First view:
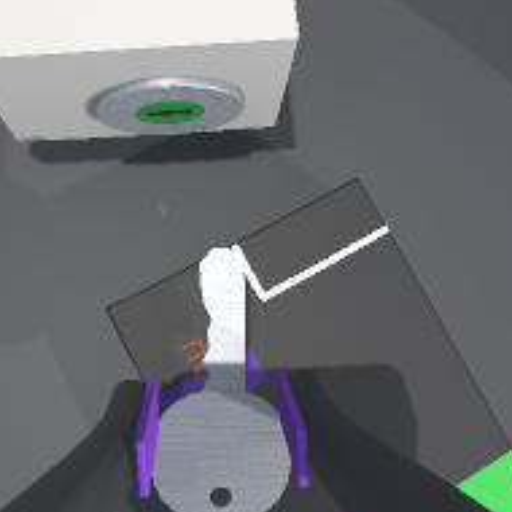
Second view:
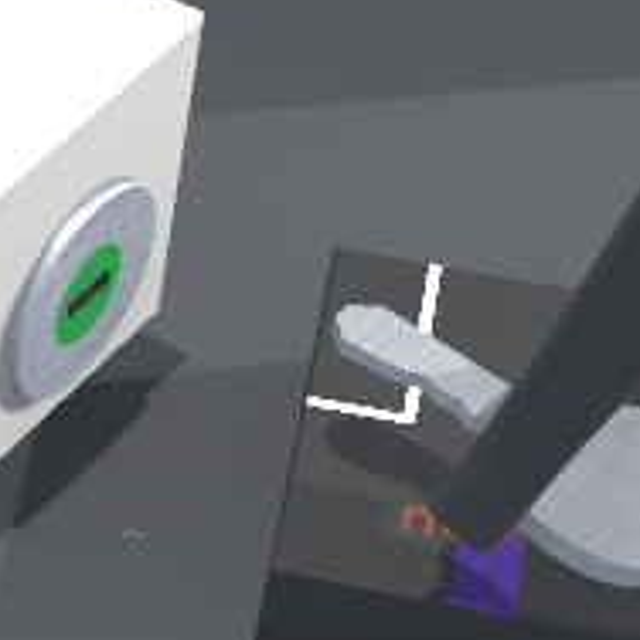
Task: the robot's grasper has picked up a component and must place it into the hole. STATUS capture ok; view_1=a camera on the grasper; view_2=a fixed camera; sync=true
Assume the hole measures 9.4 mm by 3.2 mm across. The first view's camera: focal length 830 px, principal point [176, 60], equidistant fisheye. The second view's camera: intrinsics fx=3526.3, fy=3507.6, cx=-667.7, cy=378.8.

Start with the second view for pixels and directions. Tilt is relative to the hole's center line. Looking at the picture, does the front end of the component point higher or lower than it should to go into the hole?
higher

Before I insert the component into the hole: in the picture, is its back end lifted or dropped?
Dropped

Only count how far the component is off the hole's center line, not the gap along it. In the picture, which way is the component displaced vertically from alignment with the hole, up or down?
Up
